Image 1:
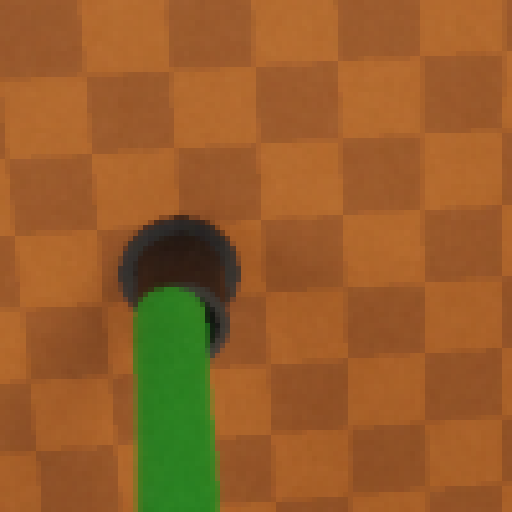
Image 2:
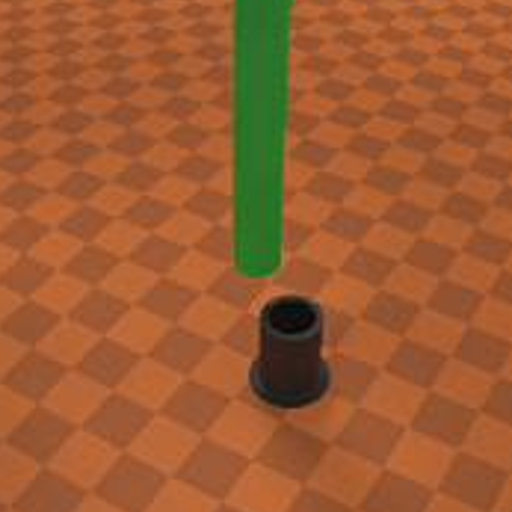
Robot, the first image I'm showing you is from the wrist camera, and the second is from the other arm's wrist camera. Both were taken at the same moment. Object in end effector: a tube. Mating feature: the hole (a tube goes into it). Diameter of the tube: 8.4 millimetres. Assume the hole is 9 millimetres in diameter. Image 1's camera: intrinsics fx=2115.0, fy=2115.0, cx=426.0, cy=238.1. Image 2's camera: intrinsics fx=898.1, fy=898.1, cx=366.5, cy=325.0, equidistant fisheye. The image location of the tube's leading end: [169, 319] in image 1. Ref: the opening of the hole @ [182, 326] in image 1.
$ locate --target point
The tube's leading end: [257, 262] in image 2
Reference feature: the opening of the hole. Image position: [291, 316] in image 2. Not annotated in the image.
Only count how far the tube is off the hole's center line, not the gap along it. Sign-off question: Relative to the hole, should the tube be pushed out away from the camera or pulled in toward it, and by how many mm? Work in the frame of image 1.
Out away from the camera, 7 mm

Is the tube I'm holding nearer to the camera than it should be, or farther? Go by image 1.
It's nearer than it should be.

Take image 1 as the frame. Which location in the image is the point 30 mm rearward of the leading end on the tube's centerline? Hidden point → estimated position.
[175, 443]

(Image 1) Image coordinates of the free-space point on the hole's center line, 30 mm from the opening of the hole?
[189, 445]

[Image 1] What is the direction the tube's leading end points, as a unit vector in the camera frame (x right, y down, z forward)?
[-0.13, -0.40, 0.91]

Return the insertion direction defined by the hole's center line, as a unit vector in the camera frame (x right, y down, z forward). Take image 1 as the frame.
[-0.13, -0.40, 0.91]

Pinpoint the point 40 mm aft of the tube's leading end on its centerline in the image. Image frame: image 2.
[260, 59]

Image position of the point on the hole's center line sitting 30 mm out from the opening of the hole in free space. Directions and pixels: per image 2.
[298, 184]

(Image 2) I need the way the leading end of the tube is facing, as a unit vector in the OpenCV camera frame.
[-0.09, 0.70, 0.71]

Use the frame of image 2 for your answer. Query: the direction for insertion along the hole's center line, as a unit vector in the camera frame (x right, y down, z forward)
[-0.09, 0.70, 0.71]

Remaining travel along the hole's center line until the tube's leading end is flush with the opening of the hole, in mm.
11 mm

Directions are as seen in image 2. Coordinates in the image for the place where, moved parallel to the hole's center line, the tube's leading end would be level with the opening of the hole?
[256, 308]

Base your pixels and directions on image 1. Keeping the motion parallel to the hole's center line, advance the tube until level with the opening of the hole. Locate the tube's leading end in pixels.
[167, 279]

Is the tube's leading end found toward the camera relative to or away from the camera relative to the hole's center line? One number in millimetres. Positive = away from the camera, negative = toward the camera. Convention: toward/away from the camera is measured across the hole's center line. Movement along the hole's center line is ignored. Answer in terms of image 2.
2

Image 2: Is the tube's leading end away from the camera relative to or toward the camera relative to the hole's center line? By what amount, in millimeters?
away, 2 mm
